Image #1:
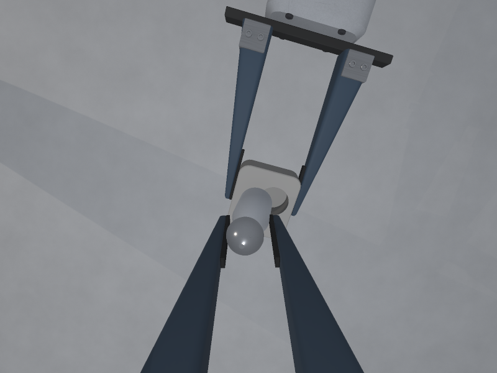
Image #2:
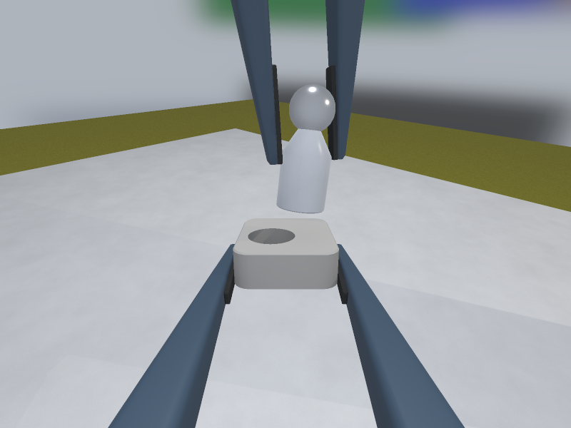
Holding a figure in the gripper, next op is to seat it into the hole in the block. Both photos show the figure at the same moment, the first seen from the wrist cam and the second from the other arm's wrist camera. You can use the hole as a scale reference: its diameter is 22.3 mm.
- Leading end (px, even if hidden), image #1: [255, 202]
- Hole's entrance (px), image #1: [273, 201]
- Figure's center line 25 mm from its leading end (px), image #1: [250, 219]
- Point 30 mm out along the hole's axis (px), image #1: [275, 221]
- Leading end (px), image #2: [300, 207]
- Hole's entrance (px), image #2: [271, 235]
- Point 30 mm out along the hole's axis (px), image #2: [270, 172]
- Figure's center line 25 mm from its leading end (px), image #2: [306, 151]
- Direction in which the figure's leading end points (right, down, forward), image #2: [-0.11, 0.97, 0.24]
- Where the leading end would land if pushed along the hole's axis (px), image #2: [299, 237]
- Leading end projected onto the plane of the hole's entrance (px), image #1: [256, 194]
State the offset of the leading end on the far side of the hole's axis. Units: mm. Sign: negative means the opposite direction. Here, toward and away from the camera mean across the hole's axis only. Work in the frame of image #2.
-2.0
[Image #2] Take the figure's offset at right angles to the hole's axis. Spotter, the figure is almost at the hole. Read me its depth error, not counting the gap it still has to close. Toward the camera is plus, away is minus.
+2.0 mm
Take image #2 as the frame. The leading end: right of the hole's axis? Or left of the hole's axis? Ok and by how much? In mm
13.2 mm right
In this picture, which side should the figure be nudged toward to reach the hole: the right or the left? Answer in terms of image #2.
It should be nudged toward the left.
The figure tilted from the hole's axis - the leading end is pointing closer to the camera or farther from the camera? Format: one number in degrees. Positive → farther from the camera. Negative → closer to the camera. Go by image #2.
-1
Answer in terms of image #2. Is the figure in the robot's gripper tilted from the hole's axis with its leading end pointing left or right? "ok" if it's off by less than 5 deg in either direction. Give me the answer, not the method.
Left
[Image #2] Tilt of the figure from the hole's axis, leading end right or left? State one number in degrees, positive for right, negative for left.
-6
